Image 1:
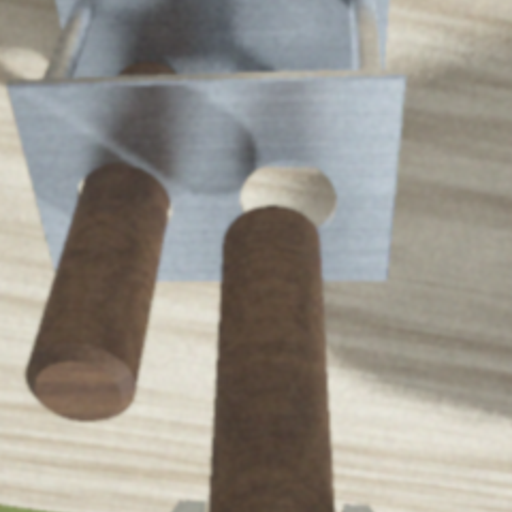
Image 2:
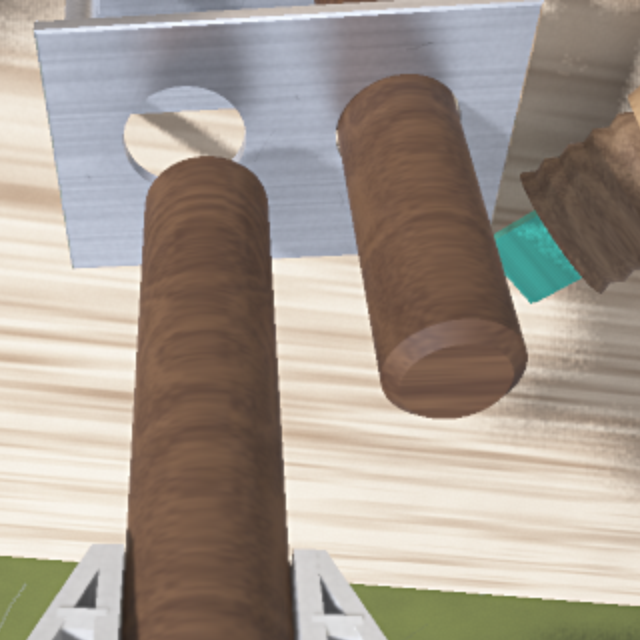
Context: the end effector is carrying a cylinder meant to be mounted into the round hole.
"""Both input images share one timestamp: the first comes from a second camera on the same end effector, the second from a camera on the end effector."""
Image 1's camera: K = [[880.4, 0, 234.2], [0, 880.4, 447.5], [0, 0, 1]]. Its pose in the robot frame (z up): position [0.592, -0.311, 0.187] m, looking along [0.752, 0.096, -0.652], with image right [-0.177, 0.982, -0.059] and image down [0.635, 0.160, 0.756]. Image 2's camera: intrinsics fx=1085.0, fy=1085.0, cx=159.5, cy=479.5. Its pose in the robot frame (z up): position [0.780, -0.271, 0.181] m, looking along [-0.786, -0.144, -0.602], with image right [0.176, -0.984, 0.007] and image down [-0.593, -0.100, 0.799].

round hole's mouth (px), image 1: (288, 203)
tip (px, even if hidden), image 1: (271, 239)
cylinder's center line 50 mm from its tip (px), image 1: (271, 461)
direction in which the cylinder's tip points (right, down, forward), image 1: [0.03, -0.78, 0.63]
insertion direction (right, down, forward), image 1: [0.06, -0.76, 0.65]
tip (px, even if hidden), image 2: (206, 200)
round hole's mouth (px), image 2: (184, 141)
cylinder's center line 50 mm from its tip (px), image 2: (206, 475)
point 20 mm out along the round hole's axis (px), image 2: (187, 230)
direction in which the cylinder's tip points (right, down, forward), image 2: [0.03, -0.78, 0.63]
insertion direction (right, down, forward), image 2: [-0.01, -0.80, 0.60]
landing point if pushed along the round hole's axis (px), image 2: (203, 146)
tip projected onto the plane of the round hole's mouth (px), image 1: (273, 198)

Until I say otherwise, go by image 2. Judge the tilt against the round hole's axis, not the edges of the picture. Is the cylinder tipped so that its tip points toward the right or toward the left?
Its tip points toward the right.

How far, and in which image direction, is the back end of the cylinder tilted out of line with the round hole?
2° to the left

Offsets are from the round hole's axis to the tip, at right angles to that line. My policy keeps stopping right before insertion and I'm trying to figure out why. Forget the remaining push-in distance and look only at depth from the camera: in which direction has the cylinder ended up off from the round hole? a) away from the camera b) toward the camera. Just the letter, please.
a

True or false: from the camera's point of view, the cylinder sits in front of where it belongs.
False

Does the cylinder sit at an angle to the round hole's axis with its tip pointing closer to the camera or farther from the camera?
farther

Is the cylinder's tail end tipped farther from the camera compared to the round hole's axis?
no

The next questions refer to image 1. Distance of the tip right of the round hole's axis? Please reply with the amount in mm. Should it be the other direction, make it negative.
-3

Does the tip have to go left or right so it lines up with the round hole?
right
